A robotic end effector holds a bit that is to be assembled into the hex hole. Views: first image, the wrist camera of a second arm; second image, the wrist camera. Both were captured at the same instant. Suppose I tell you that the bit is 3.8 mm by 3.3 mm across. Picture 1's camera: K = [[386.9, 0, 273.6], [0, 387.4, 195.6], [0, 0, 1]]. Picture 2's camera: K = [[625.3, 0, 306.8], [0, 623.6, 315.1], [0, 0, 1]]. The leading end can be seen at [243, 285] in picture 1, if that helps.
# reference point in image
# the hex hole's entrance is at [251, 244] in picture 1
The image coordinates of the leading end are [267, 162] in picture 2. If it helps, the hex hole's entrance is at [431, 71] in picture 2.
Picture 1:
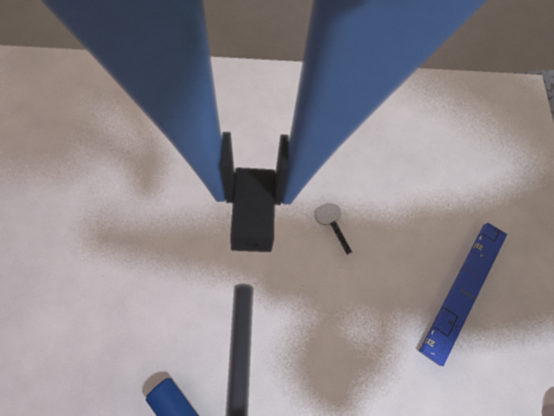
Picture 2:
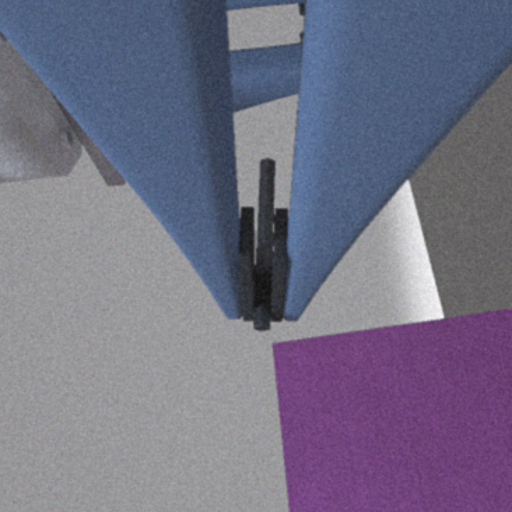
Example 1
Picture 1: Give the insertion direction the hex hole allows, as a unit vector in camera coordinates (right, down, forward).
[0.01, -0.88, 0.47]

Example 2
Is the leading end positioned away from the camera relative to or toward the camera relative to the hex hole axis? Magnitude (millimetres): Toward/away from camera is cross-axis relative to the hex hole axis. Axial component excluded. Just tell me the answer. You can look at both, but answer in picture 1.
Toward, 35.8 mm

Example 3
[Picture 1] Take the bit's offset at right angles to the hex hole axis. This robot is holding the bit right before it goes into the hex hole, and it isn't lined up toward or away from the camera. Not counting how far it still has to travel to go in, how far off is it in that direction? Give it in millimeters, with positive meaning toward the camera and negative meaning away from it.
+35.8 mm

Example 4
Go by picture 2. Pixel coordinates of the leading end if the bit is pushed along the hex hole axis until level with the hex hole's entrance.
[269, 80]

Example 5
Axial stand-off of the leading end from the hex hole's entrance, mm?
22.1 mm

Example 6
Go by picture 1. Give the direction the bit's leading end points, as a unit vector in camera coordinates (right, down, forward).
[0.02, -0.88, 0.47]

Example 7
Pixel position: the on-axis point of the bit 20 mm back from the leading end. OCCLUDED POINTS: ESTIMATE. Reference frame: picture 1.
[237, 399]

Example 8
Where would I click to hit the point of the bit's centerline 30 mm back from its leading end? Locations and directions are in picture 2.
[263, 291]

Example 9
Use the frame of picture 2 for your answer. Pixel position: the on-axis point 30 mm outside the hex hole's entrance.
[442, 186]

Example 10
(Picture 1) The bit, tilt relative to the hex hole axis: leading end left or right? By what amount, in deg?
0°

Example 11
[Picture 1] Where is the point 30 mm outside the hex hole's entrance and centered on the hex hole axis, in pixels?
[247, 349]

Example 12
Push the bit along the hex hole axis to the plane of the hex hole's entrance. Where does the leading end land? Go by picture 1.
[248, 188]

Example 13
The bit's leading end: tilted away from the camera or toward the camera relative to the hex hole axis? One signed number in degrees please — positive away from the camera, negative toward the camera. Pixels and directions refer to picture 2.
0
